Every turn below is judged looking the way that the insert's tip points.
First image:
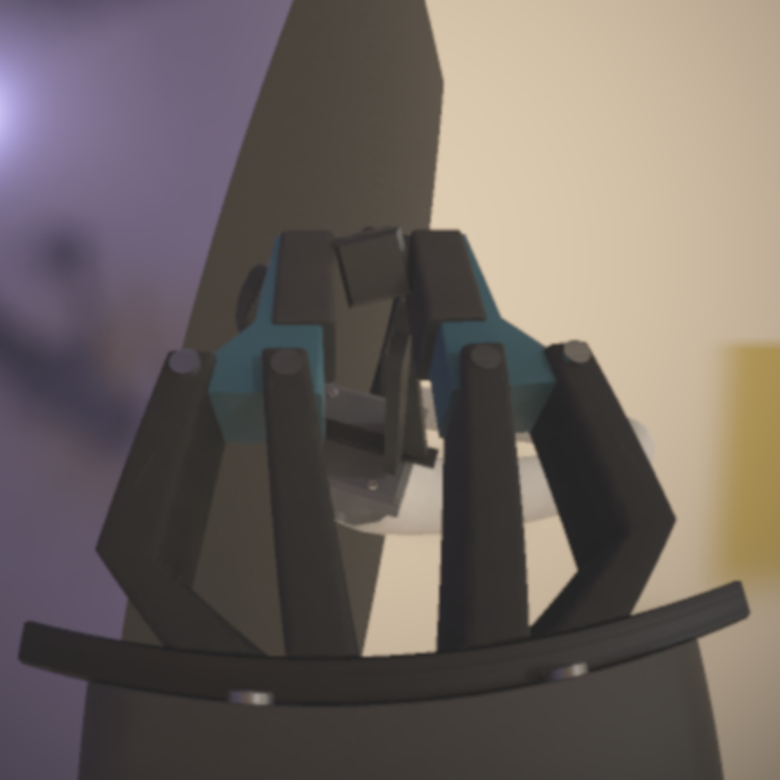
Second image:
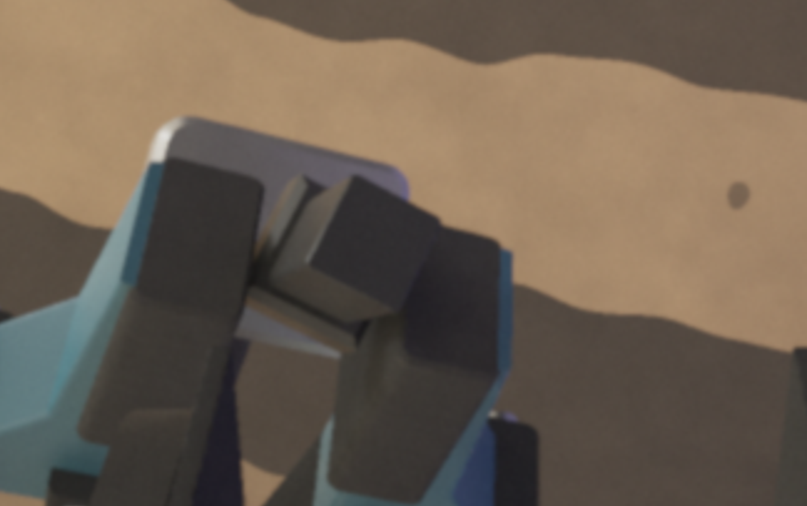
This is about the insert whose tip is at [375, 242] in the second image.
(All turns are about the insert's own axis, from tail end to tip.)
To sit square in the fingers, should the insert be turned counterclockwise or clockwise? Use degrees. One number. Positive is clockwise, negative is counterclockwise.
13

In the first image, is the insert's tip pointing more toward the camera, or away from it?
Away

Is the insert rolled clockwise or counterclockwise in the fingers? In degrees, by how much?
Counterclockwise, 13°
